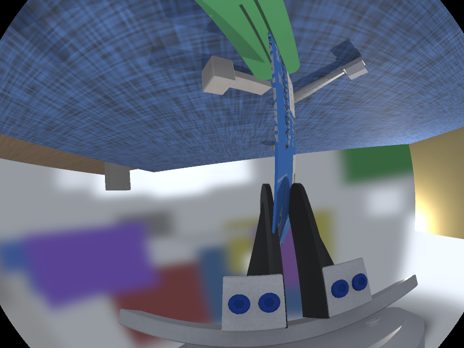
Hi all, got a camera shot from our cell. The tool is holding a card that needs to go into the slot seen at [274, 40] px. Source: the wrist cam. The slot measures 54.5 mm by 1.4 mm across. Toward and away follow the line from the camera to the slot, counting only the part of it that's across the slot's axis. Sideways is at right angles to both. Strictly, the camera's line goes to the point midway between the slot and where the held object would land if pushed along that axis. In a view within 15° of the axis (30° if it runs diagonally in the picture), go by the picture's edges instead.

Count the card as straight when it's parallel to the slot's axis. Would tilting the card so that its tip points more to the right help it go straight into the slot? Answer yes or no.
no
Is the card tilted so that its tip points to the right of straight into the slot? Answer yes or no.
yes
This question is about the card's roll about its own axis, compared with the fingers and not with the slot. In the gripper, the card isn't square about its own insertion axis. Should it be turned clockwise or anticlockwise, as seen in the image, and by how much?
clockwise, 26°
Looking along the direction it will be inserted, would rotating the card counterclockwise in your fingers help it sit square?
No
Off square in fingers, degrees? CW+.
-26°
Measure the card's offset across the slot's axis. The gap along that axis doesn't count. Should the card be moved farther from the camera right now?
No
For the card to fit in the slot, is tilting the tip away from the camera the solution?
Yes
